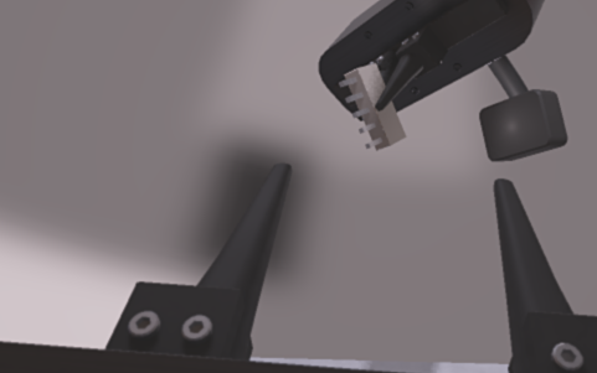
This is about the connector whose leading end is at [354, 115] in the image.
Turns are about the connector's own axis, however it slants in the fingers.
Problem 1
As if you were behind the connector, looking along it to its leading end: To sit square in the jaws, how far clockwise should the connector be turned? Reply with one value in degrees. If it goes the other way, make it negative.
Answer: +5
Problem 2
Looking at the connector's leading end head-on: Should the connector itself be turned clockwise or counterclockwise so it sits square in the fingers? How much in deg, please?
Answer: counterclockwise, 5°
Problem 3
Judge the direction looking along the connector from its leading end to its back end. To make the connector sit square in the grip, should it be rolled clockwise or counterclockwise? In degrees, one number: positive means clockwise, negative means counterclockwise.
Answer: -5
